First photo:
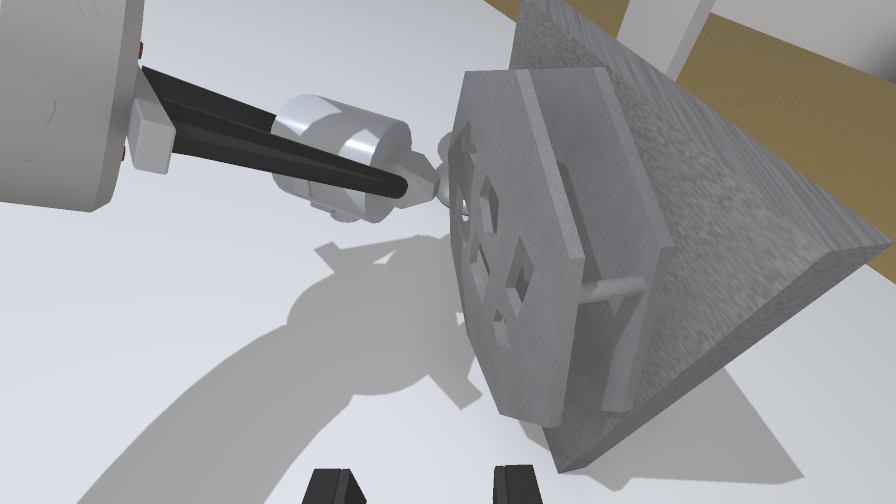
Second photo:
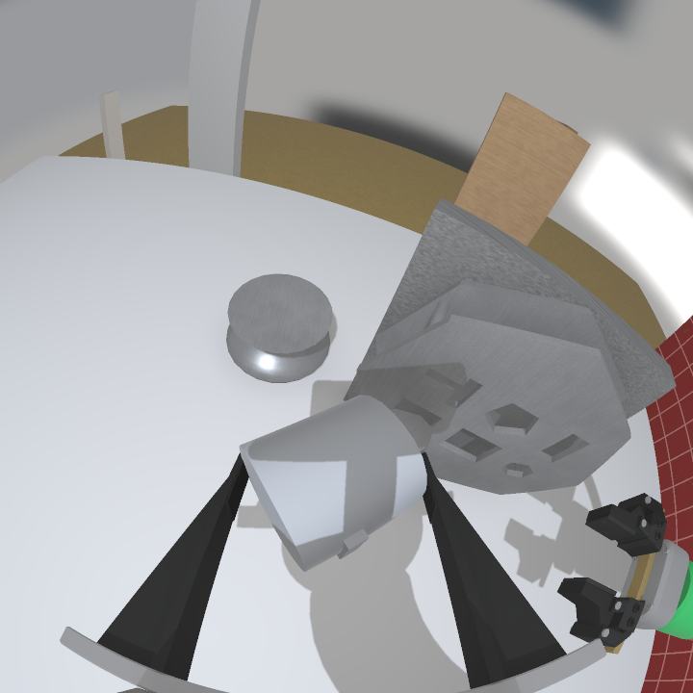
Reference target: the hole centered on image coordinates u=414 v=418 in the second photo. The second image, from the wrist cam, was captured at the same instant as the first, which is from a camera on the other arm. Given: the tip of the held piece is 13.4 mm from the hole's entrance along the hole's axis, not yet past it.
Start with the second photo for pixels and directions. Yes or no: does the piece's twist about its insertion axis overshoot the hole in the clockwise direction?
No

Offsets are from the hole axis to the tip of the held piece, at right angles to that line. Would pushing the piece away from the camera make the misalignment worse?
No

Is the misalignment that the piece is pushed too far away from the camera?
No

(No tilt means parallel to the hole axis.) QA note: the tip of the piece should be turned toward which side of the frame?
Left

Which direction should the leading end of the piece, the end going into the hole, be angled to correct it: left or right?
left

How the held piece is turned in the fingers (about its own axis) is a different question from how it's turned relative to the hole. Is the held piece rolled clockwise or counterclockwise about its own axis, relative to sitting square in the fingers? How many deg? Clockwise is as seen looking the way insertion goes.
Clockwise, 14°

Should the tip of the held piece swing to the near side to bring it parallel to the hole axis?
Yes
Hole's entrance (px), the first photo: (461, 215)
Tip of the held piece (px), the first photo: (436, 189)
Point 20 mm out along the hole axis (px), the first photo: (421, 219)
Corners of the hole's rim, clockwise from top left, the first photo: (458, 185), (468, 213), (464, 244), (455, 216)
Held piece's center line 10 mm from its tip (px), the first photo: (416, 182)
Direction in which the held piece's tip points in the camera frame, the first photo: [0.93, 0.33, -0.16]
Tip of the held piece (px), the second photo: (423, 427)
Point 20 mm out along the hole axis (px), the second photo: (400, 452)
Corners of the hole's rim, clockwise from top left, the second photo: (404, 399), (442, 419), (423, 434), (388, 416)
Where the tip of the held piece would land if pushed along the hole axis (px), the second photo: (432, 403)
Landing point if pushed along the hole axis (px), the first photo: (464, 186)

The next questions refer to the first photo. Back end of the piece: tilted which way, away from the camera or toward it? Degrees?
Away from the camera, 24°
